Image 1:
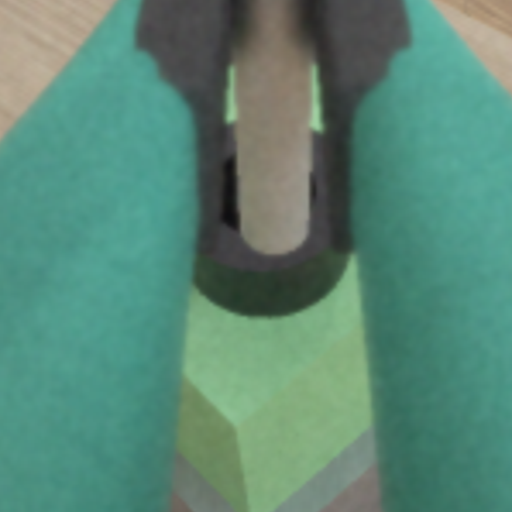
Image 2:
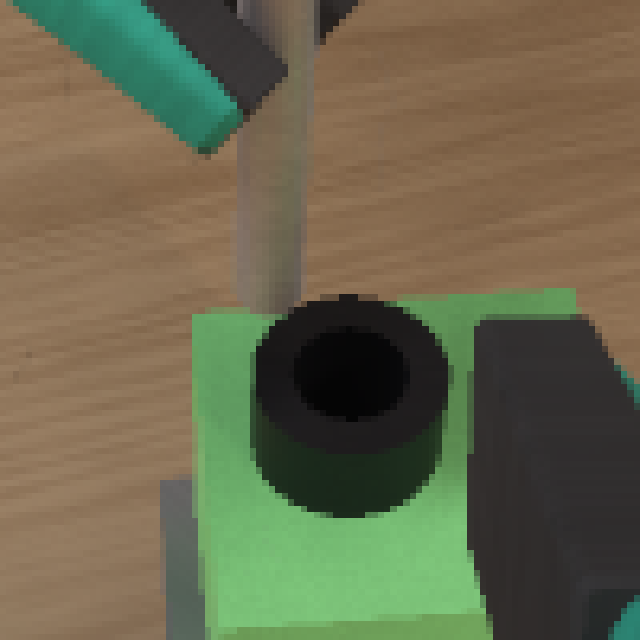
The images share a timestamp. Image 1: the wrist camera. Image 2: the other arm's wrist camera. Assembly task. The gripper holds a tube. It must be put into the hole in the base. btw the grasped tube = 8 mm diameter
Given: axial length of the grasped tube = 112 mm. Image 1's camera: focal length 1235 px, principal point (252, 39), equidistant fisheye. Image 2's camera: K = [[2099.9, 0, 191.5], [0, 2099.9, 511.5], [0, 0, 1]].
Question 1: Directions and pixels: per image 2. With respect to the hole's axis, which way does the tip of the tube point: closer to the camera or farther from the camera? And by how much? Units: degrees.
2° farther
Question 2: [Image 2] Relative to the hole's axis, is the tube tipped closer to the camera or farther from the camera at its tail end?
closer
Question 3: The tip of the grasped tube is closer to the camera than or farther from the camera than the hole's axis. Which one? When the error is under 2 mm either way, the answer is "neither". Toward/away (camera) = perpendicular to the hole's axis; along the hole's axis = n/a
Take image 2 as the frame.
farther
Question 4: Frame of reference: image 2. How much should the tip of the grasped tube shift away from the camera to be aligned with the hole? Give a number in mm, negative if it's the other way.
-4.6
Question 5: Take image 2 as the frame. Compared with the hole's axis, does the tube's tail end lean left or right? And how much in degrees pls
0°
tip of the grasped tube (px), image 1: (274, 225)
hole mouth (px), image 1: (262, 190)
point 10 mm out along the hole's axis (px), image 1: (258, 147)
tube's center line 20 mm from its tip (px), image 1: (273, 124)
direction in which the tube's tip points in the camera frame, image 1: [0.02, 0.65, 0.76]
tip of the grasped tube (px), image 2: (268, 288)
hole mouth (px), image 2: (350, 373)
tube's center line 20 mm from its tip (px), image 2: (272, 177)
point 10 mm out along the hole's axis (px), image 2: (354, 321)
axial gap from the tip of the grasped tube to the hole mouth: 9.6 mm
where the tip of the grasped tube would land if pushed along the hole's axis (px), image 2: (267, 339)
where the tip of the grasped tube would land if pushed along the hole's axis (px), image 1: (276, 264)
